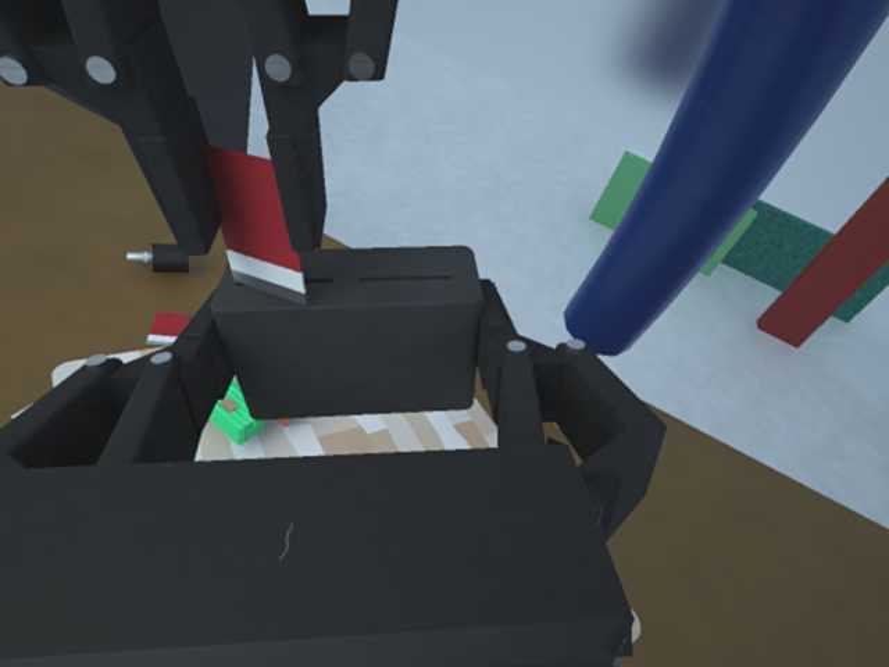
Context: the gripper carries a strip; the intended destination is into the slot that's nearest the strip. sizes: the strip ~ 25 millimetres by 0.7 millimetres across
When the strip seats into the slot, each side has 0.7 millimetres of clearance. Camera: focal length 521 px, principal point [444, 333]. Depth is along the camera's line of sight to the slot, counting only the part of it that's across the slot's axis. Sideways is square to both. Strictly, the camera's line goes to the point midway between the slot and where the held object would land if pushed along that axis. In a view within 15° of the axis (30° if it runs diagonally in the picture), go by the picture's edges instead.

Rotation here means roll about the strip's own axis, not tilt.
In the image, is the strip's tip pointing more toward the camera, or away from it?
away
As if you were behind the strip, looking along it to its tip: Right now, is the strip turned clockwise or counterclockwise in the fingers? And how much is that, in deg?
31 degrees clockwise
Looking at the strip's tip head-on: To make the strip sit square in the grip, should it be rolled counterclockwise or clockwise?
clockwise
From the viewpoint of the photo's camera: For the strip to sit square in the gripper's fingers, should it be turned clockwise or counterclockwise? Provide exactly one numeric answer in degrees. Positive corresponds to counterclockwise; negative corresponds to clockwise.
31
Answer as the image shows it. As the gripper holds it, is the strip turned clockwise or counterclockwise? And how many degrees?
31 degrees clockwise
